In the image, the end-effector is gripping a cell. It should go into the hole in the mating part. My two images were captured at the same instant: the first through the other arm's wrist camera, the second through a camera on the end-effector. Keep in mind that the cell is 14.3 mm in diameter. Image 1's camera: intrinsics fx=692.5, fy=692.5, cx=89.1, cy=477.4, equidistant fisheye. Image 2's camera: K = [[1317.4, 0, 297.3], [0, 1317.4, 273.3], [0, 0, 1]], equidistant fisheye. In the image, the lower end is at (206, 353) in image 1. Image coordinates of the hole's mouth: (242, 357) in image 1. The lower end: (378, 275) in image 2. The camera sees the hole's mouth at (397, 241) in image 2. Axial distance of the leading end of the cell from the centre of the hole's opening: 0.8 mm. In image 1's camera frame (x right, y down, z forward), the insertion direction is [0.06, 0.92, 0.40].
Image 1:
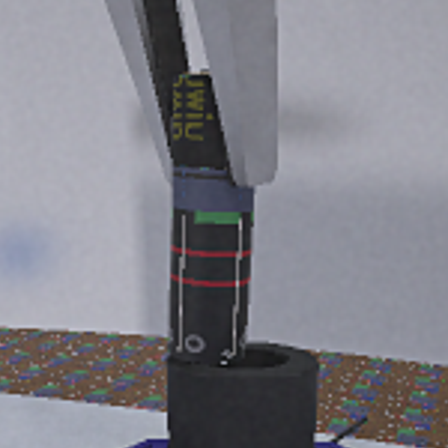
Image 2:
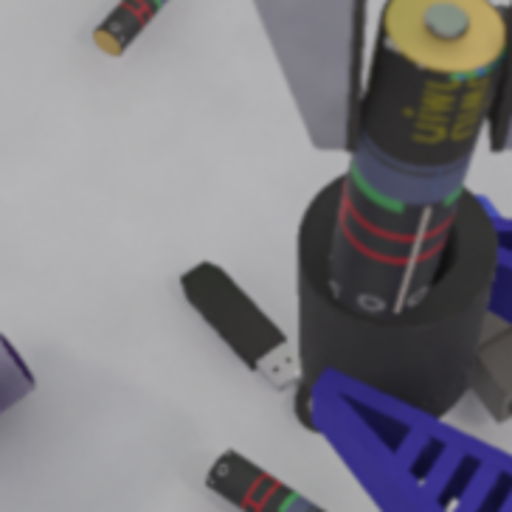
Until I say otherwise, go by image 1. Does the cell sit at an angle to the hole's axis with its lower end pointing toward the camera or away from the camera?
away
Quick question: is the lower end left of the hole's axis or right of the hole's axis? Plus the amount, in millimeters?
left, 6.7 mm
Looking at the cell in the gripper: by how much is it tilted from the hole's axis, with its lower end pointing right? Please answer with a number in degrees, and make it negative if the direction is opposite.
-4
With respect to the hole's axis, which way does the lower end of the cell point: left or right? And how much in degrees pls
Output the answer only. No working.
left, 4°
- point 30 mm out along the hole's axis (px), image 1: (240, 193)
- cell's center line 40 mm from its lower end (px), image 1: (214, 133)
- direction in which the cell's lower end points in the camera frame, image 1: [0.01, 0.88, 0.48]
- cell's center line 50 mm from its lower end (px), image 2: (445, 25)
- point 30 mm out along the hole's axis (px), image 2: (411, 106)
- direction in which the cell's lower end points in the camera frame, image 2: [-0.09, 0.54, 0.84]
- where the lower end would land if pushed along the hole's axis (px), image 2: (378, 278)
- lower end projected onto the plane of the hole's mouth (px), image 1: (206, 357)
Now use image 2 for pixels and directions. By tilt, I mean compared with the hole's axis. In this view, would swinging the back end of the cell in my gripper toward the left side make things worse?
No
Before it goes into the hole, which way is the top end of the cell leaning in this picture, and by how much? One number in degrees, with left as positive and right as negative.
-6°
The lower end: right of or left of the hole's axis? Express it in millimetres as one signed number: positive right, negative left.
-2.2
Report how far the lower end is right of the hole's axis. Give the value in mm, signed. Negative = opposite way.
-2.2
